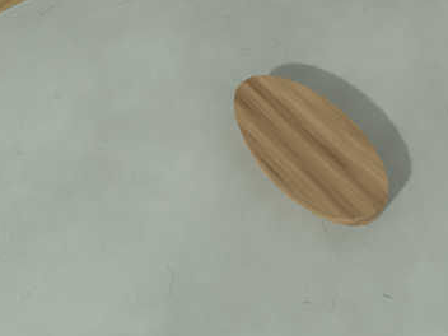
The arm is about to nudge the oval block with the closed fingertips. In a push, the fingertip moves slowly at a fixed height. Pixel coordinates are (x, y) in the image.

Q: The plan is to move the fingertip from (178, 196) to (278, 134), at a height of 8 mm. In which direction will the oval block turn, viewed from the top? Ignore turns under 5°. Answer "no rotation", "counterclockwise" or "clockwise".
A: clockwise
